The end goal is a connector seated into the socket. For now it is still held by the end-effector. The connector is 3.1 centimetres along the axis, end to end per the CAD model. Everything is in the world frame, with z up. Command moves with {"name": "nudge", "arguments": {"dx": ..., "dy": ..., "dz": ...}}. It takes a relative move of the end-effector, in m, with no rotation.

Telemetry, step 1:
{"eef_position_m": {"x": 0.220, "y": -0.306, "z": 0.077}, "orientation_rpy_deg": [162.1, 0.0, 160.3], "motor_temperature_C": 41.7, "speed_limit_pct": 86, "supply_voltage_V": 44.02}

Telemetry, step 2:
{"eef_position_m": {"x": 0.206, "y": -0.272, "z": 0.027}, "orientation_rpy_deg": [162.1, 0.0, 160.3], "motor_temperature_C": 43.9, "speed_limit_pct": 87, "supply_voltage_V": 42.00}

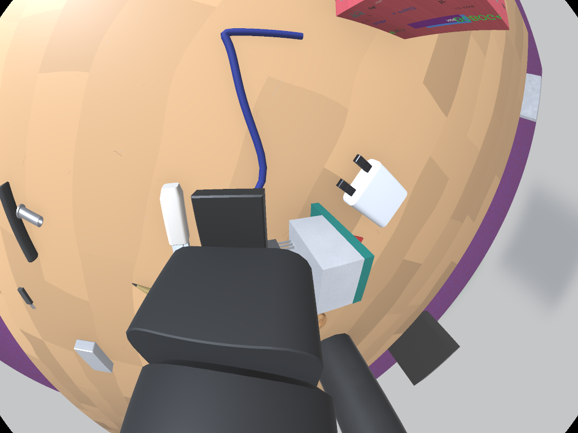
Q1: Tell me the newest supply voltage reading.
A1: 42.00 V

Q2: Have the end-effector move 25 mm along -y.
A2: {"name": "nudge", "arguments": {"dx": 0.000, "dy": -0.025, "dz": 0.000}}
